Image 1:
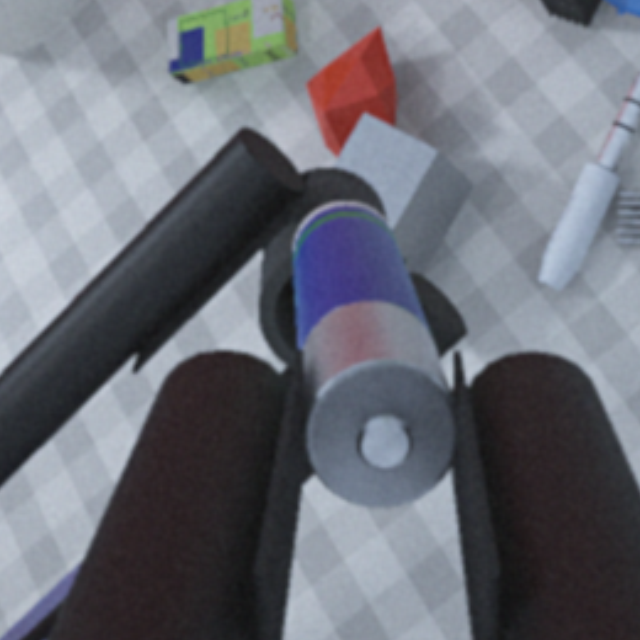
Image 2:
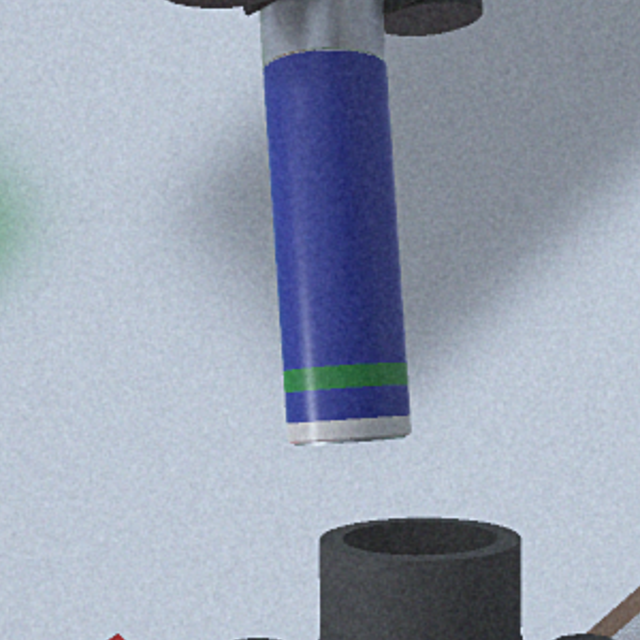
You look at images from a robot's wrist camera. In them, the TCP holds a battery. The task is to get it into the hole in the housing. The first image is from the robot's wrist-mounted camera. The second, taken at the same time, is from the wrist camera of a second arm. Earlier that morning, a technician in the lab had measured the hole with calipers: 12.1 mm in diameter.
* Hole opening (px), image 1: [330, 312]
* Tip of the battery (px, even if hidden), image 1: [344, 251]
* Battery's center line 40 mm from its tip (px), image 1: [378, 412]
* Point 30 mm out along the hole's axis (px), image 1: [339, 467]
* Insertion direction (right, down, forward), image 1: [-0.05, -0.25, 0.97]
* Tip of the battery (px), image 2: [350, 441]
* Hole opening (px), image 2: [420, 537]
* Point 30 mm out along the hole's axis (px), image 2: [417, 144]
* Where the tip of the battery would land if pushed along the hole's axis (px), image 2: [351, 517]
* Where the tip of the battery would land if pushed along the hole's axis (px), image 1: [342, 227]
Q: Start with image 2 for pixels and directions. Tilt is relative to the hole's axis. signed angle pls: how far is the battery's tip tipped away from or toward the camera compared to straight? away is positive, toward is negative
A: -6°
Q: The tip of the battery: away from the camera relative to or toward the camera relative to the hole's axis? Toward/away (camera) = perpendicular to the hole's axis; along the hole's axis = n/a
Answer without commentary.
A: Away
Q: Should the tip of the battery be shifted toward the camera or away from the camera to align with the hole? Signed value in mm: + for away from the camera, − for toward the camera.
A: -8.2
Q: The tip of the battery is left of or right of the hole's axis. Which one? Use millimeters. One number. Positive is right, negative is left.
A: -5.6
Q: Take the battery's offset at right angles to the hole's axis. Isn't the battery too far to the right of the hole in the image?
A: No
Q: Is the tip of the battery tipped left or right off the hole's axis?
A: Right
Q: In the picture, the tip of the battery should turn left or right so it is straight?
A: left
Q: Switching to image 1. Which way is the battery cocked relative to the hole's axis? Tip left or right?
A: Left
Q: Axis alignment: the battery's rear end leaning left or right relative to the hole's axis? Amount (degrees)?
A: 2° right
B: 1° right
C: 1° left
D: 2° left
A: A
